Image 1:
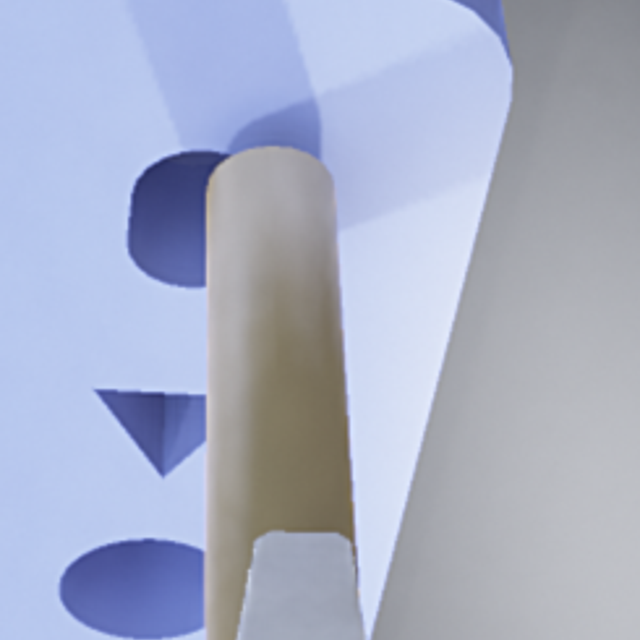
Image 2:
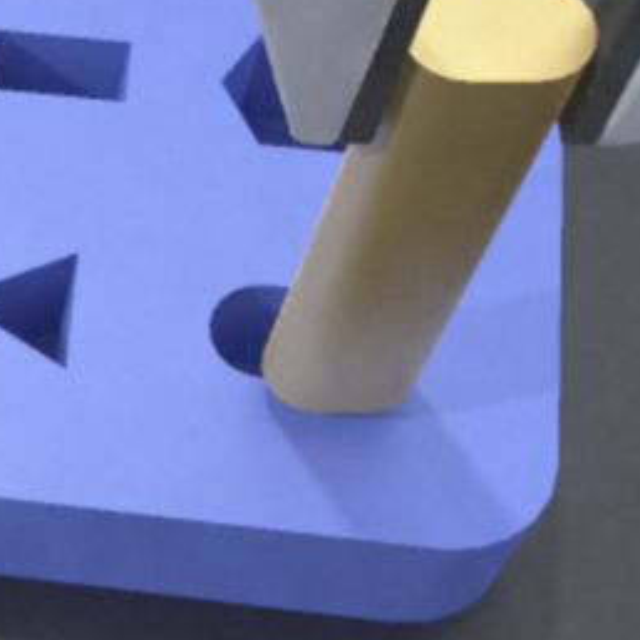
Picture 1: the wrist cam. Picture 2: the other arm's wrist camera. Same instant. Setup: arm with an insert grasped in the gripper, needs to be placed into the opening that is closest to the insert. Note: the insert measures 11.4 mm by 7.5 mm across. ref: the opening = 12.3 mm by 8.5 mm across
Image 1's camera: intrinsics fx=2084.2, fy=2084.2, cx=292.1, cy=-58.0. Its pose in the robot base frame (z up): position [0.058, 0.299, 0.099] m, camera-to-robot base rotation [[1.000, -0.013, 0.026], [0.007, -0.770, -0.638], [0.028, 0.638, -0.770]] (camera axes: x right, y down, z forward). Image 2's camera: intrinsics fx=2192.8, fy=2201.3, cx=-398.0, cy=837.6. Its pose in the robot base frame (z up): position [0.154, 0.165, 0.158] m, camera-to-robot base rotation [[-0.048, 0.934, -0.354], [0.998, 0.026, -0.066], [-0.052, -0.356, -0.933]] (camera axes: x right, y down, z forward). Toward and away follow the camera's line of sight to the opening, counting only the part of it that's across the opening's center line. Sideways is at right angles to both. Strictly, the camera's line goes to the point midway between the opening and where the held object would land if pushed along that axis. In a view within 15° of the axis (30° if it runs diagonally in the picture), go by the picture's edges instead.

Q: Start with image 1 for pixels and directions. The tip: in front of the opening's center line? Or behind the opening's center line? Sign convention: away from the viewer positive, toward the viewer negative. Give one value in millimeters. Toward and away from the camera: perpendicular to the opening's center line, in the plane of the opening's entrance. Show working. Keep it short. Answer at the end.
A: Image 1: tip at [271, 214], opening at [198, 221]
Image 2: tip at [339, 368], opening at [290, 333]
Let g be the gap along the axis, d the offset away from image 1's camera, and s the offset to the right in image 1
s ≈ 4.4 mm
In image 1 it looks -0.4 mm out along the axis: 0.73 g + 0.68 d - 0.02 s = -0.4
In image 2 it looks 4.3 mm across the axis (right is positive): -0.93 d + 0.38 s = 4.3
Solving: g = 2.2 mm, d = -2.8 mm
So: -2.8
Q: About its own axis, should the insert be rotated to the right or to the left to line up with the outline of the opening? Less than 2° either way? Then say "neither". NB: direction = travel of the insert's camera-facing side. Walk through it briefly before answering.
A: Across its tip, its midline runs from [207, 215] to [335, 213]
Matched to the opening, that would run from [208, 210] to [334, 218]
So it's rolled about 7° to the left
So: right
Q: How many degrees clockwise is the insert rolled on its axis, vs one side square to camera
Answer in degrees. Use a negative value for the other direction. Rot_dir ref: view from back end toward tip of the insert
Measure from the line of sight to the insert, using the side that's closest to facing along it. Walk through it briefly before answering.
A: Across its tip, its midline runs from [207, 215] to [335, 213]
Square to the camera, that would run from [207, 216] to [335, 212]
So it's rolled about 1° clockwise
So: 1
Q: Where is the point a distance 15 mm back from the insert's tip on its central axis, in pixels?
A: [277, 420]
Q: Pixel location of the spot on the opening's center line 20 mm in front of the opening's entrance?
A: [195, 498]
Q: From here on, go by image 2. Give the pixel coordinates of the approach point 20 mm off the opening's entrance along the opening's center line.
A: [360, 165]
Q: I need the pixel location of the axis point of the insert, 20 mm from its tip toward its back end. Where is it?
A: [417, 200]
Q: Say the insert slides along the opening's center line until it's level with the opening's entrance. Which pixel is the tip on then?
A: [331, 384]
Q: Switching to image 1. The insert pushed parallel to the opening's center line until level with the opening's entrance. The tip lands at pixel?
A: [270, 187]
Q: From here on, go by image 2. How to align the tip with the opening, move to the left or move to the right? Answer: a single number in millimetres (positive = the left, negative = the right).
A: 4.4
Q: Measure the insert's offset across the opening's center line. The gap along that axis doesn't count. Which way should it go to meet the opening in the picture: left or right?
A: Left
